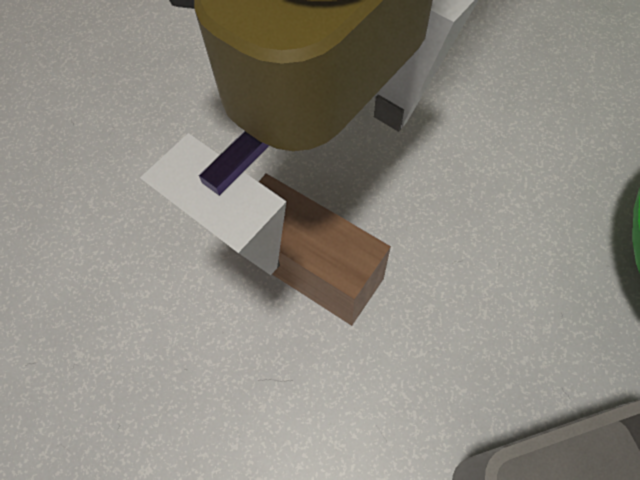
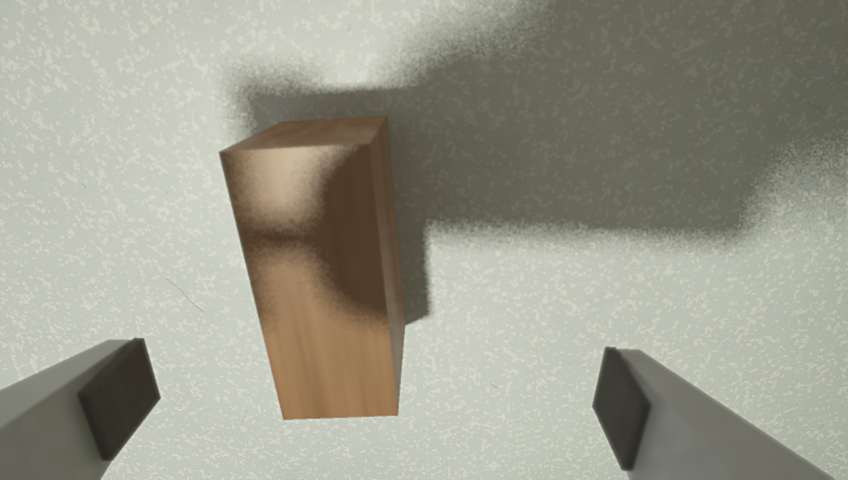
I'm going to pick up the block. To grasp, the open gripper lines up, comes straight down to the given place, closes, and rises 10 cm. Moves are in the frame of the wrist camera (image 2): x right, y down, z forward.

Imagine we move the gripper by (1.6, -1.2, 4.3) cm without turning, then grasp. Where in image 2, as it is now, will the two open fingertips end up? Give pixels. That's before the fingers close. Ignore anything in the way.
(288, 291) and (595, 297)

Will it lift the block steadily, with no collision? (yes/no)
no

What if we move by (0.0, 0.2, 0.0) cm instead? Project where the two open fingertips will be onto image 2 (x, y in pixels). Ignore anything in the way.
(154, 378) and (597, 387)

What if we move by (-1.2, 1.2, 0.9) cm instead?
(129, 407) and (533, 415)
